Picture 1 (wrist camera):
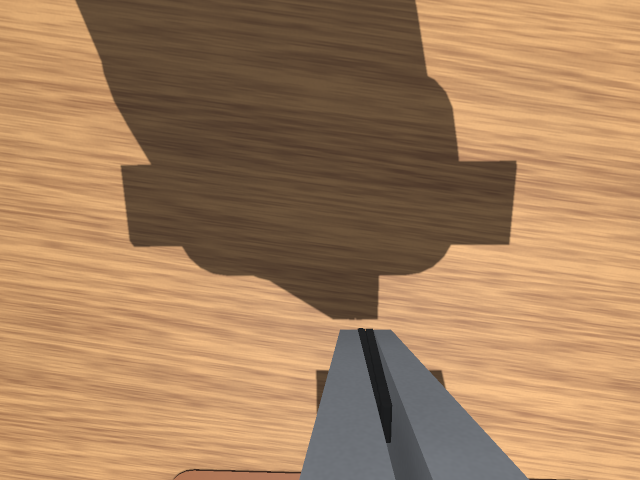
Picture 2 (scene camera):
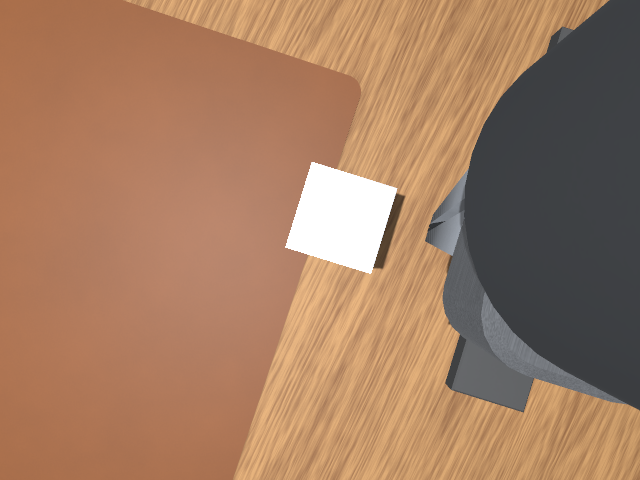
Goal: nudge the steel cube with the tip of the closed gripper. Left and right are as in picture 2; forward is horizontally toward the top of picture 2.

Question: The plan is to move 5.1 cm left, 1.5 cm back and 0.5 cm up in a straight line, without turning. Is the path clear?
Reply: No.
